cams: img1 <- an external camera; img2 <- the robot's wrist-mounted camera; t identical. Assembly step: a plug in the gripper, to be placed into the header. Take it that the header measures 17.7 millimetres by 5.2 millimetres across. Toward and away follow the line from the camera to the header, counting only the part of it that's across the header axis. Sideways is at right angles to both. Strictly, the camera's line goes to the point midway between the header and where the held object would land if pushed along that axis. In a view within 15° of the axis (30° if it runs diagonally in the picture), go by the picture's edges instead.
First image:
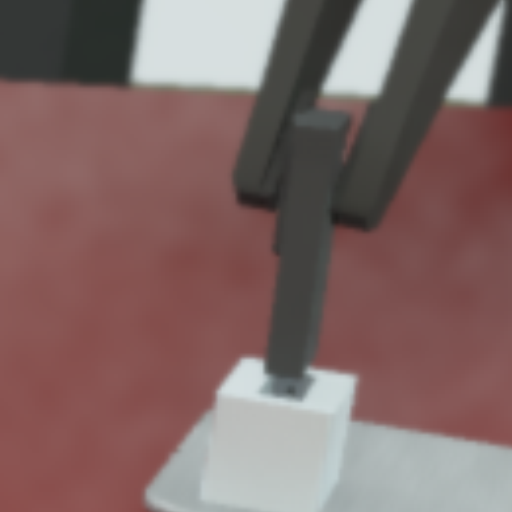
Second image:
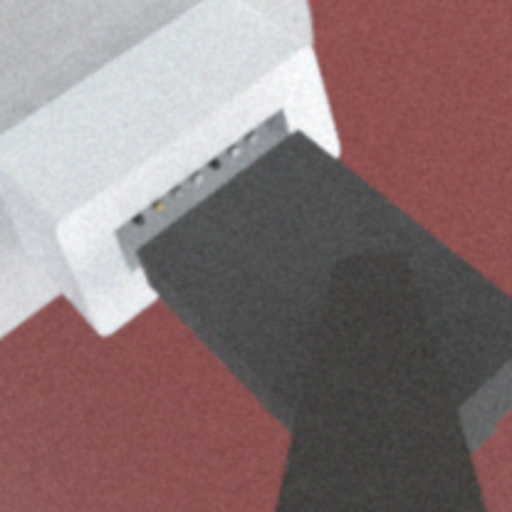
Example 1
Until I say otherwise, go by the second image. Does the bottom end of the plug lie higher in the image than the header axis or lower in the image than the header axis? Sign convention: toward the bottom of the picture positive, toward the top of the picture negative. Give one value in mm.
0
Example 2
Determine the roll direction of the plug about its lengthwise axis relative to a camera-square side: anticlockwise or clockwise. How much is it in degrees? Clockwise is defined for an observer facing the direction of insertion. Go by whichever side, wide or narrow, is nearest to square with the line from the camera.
Clockwise, 20°
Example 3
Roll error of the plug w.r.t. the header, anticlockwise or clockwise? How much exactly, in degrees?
0°
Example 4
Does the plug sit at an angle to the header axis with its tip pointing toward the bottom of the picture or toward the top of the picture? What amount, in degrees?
Up, 1°
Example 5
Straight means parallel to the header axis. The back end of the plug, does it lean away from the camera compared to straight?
Yes
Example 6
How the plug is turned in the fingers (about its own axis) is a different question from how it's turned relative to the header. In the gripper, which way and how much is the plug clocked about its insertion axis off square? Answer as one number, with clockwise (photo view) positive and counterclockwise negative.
-11°
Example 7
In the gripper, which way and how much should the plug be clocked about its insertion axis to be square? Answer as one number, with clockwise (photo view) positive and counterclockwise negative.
11°
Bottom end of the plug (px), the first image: (290, 366)
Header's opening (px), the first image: (288, 384)
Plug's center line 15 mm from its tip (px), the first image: (307, 239)
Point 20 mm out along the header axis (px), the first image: (318, 216)
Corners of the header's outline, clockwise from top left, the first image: (274, 368), (318, 376), (301, 401), (256, 393)
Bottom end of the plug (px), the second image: (223, 203)
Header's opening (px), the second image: (208, 188)
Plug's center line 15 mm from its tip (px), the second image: (338, 307)
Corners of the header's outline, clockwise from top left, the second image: (113, 231), (283, 106), (295, 149), (130, 274)
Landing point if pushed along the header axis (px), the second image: (208, 190)
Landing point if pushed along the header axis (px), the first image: (286, 384)
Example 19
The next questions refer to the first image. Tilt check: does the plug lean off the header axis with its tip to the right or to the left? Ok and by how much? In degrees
Right, 2°
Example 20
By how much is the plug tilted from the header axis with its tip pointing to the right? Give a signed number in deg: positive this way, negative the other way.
2
